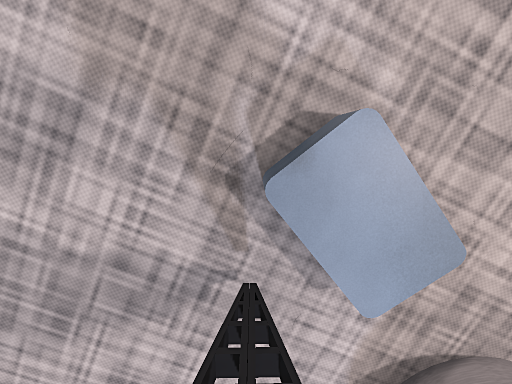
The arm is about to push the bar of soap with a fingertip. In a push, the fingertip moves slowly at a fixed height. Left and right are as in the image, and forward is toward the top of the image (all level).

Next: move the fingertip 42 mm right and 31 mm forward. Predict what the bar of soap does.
It slides along with almost no turn.
